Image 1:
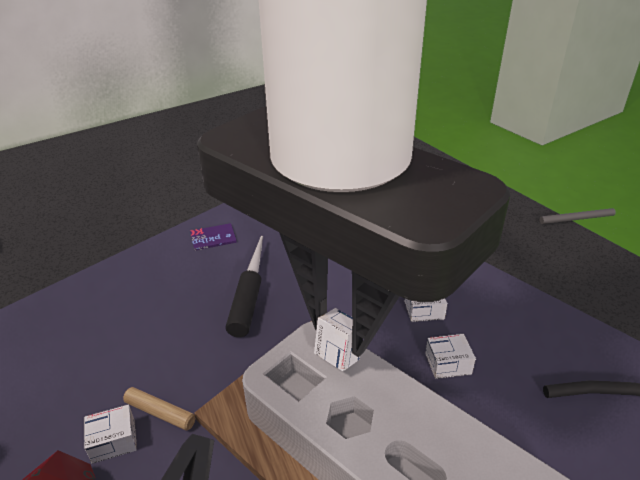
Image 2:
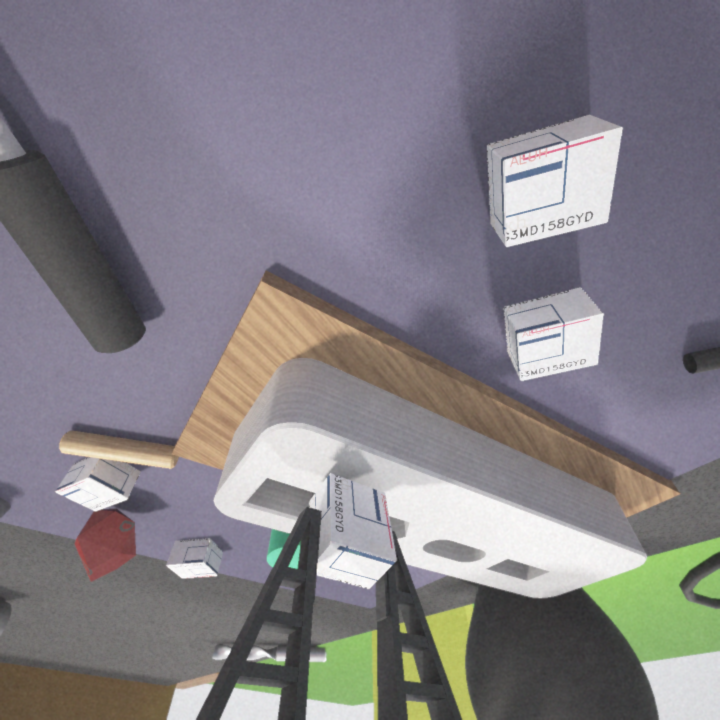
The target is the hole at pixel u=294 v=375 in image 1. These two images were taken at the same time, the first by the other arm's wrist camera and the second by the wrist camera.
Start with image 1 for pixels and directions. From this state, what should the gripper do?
Tilt the held part's tail end 6.6 deg left and 10.5 deg toward the camera, pivoting on its leading end. Shift the held part 21.3 mm left and 7.4 mm toward the camera. Then guide it straight in.
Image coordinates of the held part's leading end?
[336, 356]
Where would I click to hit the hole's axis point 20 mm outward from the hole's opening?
[292, 347]
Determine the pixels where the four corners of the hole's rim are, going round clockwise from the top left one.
[264, 373], [290, 352], [324, 377], [298, 400]
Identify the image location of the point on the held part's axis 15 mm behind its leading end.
[339, 332]
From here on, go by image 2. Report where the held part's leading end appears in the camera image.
[347, 496]
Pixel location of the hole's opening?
[289, 502]
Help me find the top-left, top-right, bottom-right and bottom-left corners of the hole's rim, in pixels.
[267, 479], [334, 500], [309, 522], [245, 504]
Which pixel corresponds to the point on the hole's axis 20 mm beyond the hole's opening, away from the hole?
[280, 567]
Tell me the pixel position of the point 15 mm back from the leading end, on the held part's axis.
[349, 542]
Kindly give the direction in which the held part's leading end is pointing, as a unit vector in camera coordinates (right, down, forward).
[-0.08, -0.49, 0.87]
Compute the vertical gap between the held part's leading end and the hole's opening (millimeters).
4.3
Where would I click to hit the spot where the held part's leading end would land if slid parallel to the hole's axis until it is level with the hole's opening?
[347, 483]
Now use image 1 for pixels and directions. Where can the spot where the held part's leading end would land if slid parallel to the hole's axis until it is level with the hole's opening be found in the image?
[336, 362]
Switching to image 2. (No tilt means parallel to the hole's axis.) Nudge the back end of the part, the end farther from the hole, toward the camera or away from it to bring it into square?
Away from it
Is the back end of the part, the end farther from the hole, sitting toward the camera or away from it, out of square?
Toward the camera
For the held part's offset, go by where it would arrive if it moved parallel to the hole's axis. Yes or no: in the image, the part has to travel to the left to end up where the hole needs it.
Yes
